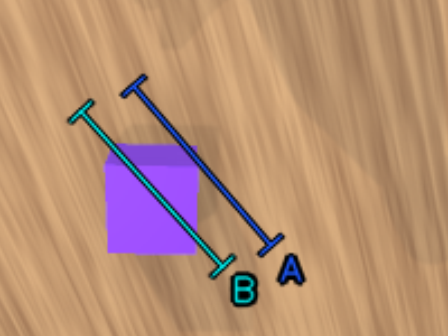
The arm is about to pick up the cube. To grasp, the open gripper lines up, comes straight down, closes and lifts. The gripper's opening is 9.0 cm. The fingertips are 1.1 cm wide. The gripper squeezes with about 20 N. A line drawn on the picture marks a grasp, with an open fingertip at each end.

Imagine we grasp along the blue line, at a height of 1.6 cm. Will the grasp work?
No
